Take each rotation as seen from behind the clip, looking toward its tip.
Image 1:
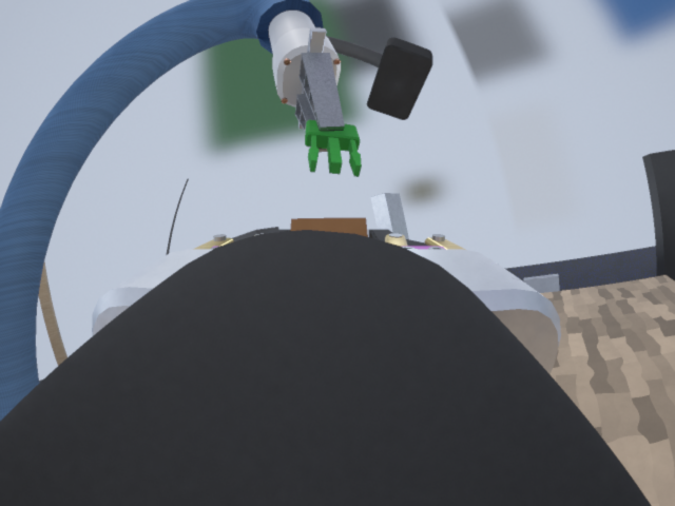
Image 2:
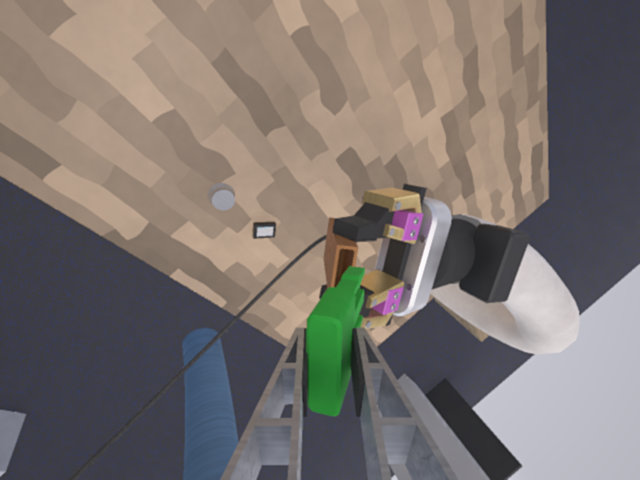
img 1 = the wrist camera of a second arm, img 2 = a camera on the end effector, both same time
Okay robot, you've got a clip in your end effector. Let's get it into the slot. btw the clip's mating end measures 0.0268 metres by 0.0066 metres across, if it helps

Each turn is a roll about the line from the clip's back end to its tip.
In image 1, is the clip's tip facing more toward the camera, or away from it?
Toward
